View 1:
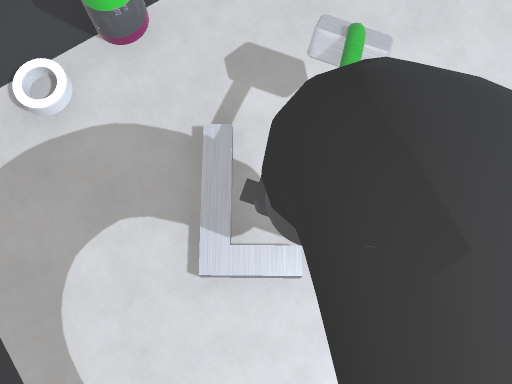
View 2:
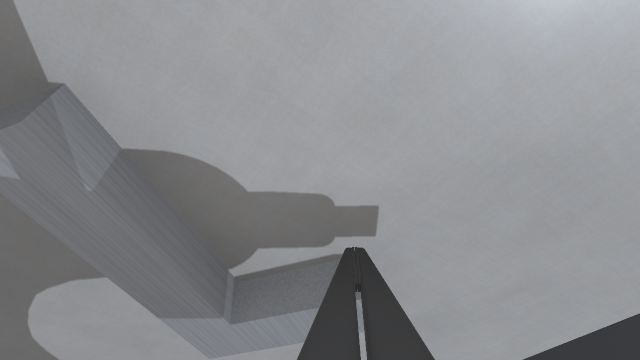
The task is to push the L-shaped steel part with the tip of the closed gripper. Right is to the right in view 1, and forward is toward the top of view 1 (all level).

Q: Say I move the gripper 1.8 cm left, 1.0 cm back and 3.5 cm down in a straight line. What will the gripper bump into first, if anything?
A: The table
